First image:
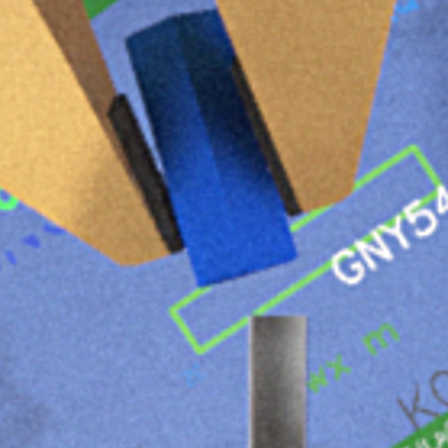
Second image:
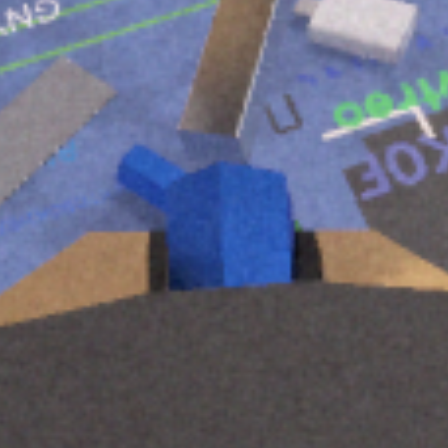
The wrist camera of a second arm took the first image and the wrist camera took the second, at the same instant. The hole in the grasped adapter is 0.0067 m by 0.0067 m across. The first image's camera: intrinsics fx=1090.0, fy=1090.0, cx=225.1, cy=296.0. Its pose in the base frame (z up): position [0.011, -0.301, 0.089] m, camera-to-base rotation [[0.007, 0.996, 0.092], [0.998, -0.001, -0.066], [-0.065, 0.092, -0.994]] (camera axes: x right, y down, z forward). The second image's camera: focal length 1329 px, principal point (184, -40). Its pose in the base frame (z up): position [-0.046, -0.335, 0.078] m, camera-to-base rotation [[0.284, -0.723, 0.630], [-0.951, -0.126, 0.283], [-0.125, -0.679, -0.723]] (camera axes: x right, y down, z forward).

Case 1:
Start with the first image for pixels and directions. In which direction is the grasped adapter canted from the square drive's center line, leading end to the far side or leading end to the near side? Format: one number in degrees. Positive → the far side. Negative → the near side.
1
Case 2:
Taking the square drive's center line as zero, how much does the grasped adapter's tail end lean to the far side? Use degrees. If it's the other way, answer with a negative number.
-1
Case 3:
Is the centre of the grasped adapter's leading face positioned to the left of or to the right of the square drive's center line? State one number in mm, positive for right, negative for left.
-3.0
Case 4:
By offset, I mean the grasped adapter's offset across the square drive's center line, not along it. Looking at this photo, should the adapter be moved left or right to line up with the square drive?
It should be moved right.
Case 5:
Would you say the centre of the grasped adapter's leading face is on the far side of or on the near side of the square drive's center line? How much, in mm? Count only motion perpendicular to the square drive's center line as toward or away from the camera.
Near side, 0.3 mm
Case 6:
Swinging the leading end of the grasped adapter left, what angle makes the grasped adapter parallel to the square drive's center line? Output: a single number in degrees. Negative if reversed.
17
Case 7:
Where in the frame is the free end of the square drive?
(276, 315)
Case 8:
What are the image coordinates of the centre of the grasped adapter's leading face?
(249, 274)
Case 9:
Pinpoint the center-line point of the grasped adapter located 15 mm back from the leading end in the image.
(210, 143)
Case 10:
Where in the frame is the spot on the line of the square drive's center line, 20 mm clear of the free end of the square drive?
(276, 133)
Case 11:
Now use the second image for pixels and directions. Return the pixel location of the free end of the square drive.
(213, 149)
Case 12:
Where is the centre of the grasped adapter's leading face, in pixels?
(230, 192)
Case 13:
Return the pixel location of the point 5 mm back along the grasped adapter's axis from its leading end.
(232, 239)
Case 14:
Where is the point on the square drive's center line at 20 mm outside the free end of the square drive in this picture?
(156, 339)
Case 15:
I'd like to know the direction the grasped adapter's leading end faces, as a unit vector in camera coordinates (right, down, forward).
[-0.01, -0.78, 0.63]
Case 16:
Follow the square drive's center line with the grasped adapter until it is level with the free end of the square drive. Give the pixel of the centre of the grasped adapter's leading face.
(242, 152)
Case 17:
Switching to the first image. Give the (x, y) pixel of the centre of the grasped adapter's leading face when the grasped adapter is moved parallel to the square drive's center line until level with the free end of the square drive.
(249, 315)
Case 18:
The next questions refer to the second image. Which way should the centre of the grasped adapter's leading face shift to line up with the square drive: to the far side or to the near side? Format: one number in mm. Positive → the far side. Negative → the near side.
1.2
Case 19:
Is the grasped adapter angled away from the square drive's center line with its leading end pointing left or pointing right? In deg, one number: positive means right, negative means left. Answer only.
-16
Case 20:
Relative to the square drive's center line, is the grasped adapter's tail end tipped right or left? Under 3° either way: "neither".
Right
